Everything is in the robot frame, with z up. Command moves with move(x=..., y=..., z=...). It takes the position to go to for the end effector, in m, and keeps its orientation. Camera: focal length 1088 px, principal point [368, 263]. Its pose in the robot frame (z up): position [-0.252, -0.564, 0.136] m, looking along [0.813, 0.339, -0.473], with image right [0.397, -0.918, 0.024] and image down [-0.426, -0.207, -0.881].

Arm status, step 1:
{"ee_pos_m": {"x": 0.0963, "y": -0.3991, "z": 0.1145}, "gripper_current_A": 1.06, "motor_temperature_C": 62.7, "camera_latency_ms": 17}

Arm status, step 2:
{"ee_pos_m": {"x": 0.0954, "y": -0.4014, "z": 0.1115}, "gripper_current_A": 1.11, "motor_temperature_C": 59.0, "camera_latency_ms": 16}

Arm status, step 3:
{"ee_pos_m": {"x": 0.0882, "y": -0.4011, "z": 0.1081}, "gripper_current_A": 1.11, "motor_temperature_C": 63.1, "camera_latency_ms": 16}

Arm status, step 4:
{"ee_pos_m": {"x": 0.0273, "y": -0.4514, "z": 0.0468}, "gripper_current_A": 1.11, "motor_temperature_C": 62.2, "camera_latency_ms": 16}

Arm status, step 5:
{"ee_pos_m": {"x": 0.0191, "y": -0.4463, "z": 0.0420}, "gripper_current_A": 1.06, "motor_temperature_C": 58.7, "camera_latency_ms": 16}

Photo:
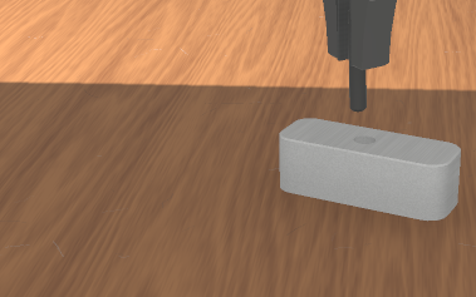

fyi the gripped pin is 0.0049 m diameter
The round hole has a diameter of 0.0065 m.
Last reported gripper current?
1.06 A
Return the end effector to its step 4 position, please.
move(x=0.0273, y=-0.4514, z=0.0468)
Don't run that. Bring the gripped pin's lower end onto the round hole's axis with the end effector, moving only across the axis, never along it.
move(x=0.0238, y=-0.4465, z=0.0420)
